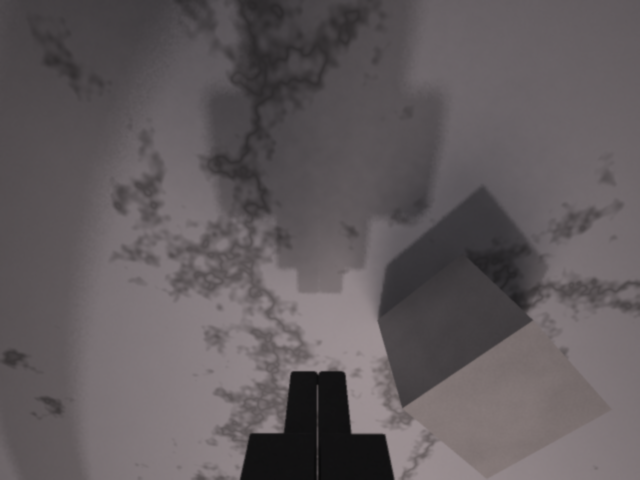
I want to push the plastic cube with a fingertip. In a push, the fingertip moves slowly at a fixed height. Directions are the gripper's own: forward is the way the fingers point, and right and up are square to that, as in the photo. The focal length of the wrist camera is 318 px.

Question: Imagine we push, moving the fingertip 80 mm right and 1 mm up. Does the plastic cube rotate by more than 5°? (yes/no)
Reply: no

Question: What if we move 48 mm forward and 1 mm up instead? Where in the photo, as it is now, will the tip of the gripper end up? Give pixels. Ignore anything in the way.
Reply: (317, 322)

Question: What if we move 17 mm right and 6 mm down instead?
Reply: (354, 394)

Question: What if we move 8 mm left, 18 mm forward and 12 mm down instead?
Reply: (302, 375)
